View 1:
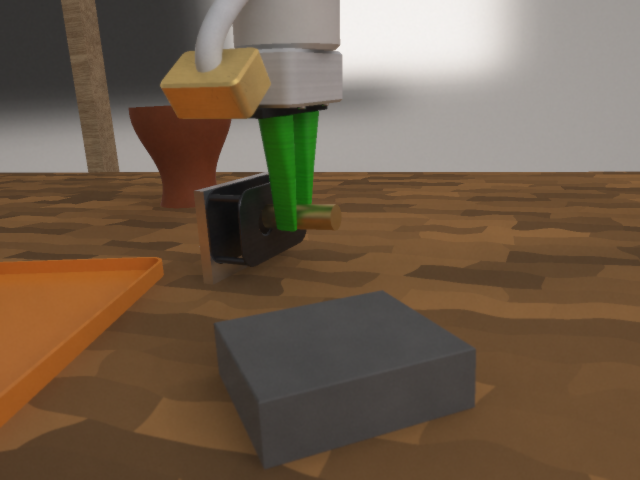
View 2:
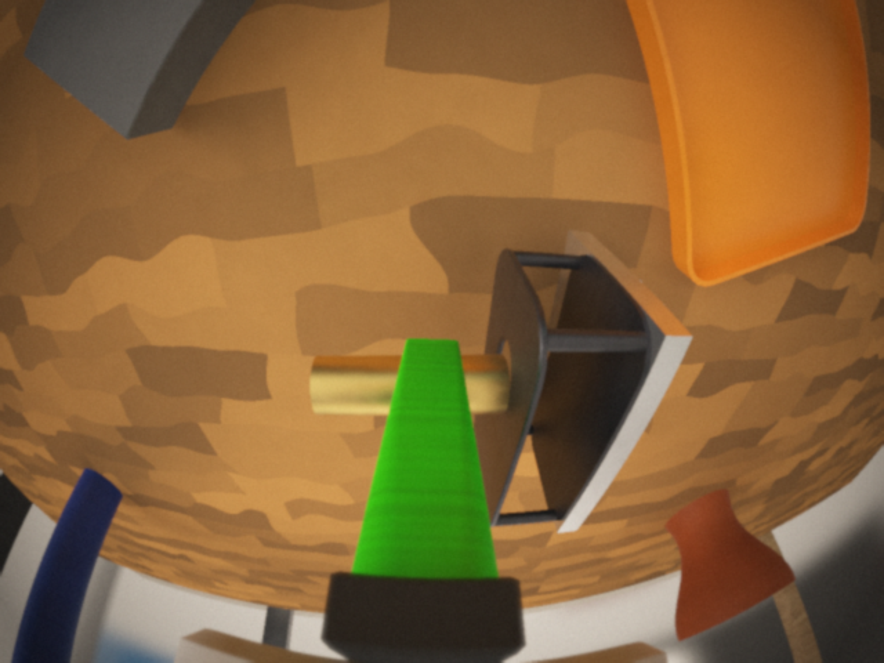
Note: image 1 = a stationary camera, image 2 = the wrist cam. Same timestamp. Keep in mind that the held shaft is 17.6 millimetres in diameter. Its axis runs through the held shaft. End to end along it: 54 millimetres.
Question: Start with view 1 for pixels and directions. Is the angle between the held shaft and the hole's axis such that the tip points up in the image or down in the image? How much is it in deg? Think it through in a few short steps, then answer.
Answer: Tip at (268, 216)
50 mm back along its center line: (330, 217)
If it were straight, that would be at (330, 219)
The difference has a component of 2.2 px up in the image
At about 1.46 px/mm, that's 2.2 / 1.46 = 1.5 mm
Its tail end leans asin(1.5 / 50) = 2° that way, so its tip points down in the image
Final answer: down, 2°
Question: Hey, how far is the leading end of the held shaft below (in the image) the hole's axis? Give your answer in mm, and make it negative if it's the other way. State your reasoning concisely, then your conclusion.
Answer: Tip at (268, 216), hole at (266, 221)
Gap along the axis ≈ 0.4 mm
Pushed straight in, it lands at (267, 216)
Its miss has a component of 5.4 px up in the image
Scale that way ≈ 1.38 px/mm
Offset = 5.4 / 1.38 = 3.9 mm
Final answer: -3.9
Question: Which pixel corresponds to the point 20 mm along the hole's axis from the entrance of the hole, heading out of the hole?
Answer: (290, 222)
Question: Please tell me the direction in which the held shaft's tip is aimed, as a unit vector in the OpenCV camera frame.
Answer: [-0.89, -0.04, 0.45]
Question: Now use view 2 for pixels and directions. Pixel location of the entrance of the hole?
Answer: (502, 369)
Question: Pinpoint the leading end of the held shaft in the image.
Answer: (501, 383)
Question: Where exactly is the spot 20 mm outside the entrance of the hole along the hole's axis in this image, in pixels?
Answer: (436, 369)
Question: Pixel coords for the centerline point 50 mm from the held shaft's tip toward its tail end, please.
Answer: (332, 385)
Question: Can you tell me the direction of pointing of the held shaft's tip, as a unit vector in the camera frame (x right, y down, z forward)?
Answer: [1.00, -0.01, 0.08]
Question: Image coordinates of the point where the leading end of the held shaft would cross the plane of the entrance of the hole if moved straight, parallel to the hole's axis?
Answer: (503, 383)
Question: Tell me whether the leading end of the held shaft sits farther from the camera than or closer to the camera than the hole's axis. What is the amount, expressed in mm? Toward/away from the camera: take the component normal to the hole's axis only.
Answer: closer, 0.9 mm
